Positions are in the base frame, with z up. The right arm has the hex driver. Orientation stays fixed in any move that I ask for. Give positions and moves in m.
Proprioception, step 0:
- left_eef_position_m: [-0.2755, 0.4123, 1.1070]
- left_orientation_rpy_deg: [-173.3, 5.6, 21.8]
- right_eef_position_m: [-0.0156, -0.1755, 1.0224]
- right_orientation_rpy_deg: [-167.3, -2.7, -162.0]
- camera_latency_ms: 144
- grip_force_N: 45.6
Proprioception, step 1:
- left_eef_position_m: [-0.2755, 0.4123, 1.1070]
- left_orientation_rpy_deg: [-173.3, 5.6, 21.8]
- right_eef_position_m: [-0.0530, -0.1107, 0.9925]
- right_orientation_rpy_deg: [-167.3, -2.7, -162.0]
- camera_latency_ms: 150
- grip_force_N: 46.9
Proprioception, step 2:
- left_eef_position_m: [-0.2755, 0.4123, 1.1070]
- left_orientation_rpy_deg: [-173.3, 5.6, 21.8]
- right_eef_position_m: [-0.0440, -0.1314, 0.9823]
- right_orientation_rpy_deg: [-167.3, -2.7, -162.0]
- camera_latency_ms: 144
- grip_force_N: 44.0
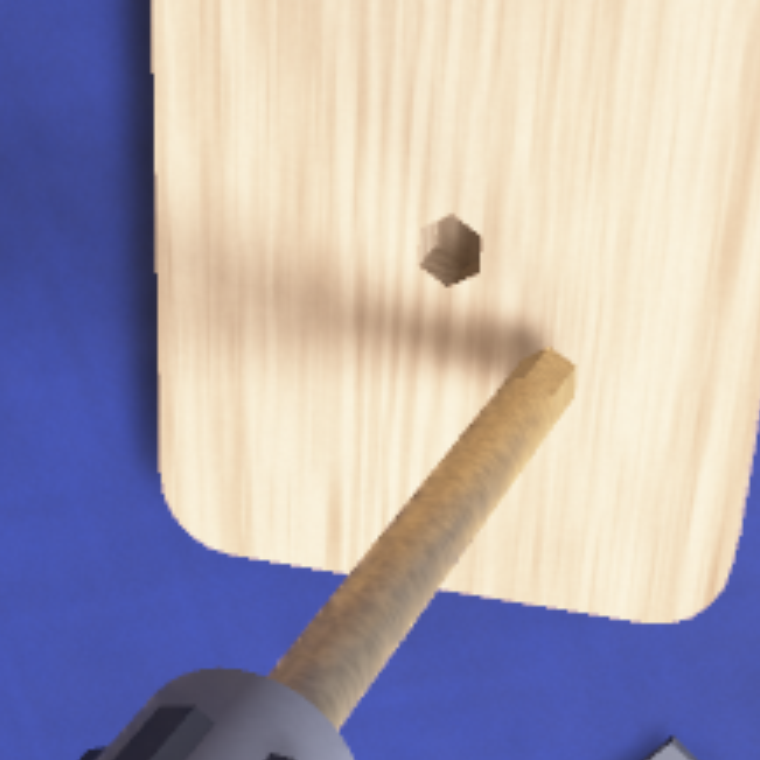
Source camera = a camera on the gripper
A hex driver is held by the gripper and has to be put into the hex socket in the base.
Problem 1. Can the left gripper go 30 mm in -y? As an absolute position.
[-0.2755, 0.3823, 1.1070]
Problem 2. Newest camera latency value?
144 ms
